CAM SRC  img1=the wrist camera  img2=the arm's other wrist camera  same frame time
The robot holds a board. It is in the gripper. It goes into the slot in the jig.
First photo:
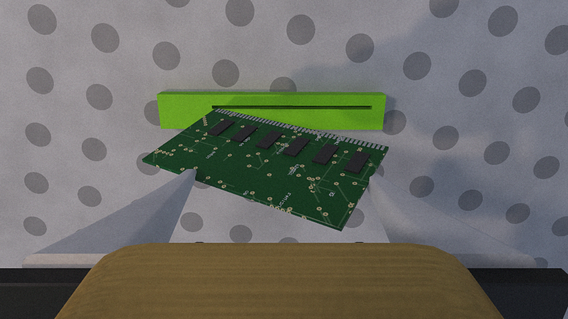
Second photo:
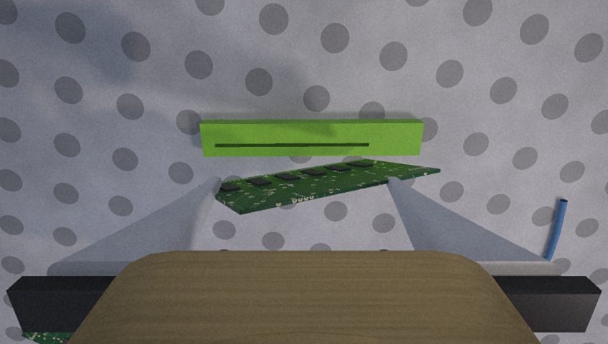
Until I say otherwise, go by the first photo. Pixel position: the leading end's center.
(292, 126)
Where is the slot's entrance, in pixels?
(291, 107)
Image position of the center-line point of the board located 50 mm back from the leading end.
(232, 184)
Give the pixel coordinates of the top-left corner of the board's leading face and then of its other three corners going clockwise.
(219, 108), (383, 145), (383, 148), (220, 111)
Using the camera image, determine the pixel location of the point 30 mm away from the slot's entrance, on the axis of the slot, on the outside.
(292, 120)
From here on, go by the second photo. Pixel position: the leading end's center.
(291, 171)
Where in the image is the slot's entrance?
(292, 145)
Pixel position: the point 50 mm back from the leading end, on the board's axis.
(350, 186)
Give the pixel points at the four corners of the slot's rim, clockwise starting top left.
(217, 143), (366, 143), (366, 146), (217, 147)
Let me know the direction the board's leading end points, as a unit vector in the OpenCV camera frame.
[-0.50, -0.12, 0.86]
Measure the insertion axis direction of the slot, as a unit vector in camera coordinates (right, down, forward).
[-0.02, -0.41, 0.91]
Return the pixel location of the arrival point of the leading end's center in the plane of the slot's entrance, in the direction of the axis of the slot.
(292, 145)
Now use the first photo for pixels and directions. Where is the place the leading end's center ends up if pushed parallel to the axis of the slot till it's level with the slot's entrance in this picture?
(291, 107)
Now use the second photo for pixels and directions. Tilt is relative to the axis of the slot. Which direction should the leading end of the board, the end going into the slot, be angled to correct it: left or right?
right
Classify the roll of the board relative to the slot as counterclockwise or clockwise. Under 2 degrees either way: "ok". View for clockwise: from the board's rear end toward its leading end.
ok
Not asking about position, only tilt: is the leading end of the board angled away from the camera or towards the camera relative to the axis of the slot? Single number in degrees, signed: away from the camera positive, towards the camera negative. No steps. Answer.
18
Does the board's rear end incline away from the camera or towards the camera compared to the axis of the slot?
Towards
